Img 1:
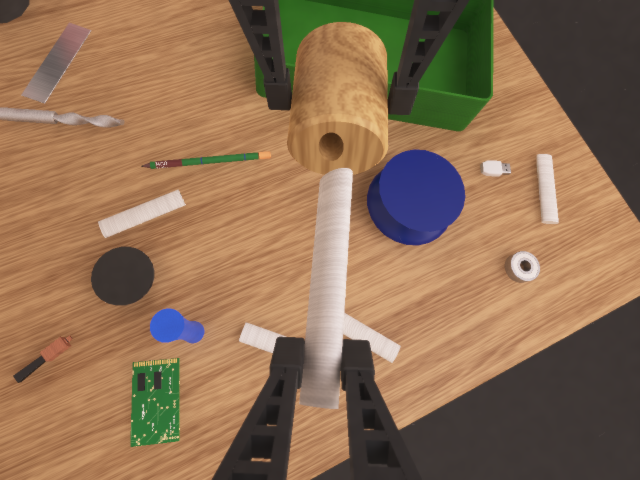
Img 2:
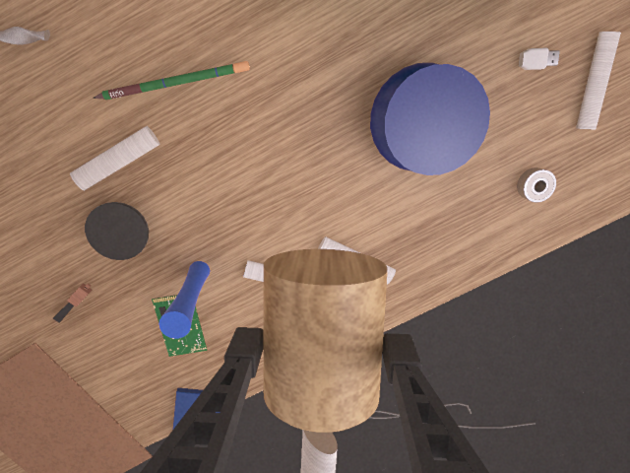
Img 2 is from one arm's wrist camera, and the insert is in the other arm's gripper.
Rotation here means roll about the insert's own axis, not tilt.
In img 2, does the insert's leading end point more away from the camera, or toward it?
Toward
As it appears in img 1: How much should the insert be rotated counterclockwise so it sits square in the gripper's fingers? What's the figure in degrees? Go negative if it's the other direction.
31
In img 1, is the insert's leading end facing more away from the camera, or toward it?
Away
